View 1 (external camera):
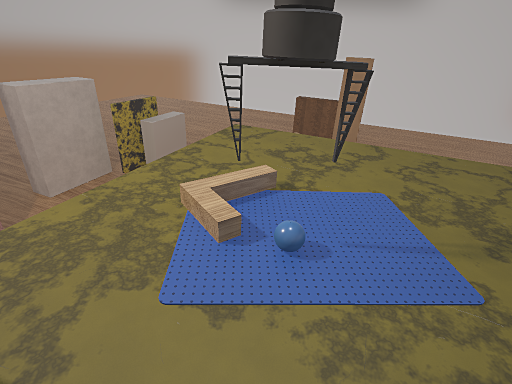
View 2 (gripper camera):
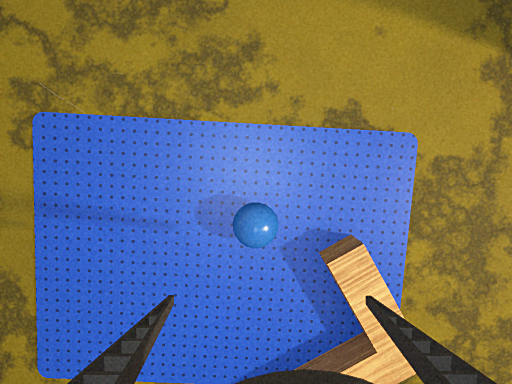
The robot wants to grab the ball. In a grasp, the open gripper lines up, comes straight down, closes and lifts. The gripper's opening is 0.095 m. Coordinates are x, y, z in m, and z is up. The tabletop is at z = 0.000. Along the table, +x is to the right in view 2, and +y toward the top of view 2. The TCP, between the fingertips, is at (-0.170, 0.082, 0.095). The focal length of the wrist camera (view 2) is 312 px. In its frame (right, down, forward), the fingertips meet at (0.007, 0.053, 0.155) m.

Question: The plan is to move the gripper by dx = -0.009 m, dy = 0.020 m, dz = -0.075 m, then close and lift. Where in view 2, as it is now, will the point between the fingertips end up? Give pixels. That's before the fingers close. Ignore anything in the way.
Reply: (251, 226)

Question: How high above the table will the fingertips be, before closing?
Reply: 0.020 m

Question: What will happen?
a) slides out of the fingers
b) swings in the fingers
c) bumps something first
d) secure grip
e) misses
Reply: d
